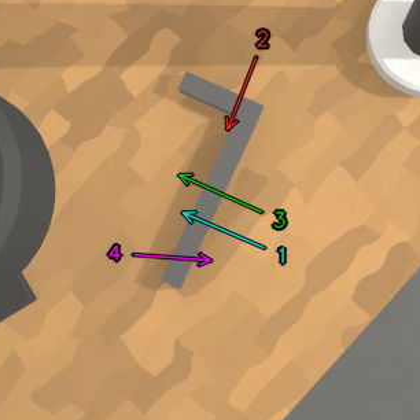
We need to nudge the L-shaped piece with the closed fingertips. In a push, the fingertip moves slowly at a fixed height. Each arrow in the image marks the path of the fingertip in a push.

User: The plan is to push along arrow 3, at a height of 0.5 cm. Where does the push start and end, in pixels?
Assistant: From (262, 212) to (179, 175)

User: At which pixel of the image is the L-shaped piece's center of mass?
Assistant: (212, 168)

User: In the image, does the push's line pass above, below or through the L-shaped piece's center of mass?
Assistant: Below it

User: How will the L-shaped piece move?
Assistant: It slides, and turns clockwise by about 30° (seen from above).
